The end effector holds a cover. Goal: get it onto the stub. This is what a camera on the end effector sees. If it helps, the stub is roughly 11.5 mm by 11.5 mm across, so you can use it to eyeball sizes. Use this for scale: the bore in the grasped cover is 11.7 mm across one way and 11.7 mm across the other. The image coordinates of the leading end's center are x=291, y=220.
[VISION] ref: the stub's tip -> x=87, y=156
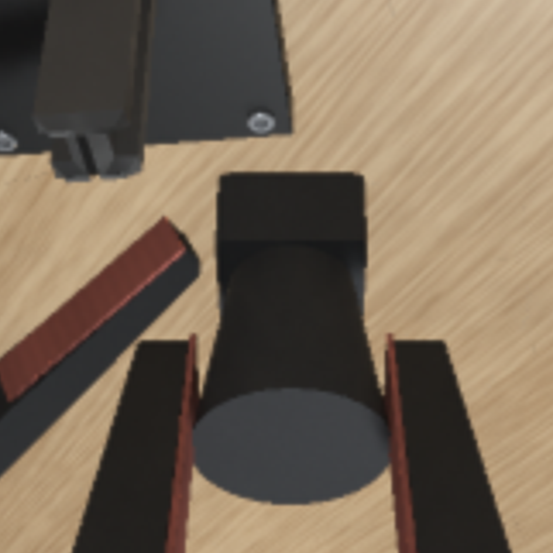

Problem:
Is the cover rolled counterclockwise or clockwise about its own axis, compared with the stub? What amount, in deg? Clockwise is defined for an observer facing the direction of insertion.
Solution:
clockwise, 6°

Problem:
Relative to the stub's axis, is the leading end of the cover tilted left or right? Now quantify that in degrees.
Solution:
0°

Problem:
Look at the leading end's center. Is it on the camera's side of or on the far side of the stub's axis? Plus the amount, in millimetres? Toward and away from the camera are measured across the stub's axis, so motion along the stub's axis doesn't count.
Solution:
far side, 7.3 mm

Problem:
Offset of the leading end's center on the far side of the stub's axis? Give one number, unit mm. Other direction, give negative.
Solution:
7.3

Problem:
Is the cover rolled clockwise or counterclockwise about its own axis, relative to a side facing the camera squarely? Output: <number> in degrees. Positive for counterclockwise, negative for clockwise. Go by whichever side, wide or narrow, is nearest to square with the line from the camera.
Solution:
0
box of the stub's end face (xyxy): [52, 128, 122, 182]
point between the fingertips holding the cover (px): x=291, y=365
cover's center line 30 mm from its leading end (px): x=291, y=411
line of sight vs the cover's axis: 48°
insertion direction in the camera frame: [0.00, -0.82, 0.58]
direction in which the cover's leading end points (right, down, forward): [0.00, -0.80, 0.61]
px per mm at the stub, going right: 8.0
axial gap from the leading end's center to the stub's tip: 2.4 mm
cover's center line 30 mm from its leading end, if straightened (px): x=292, y=416
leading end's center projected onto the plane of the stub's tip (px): x=291, y=206
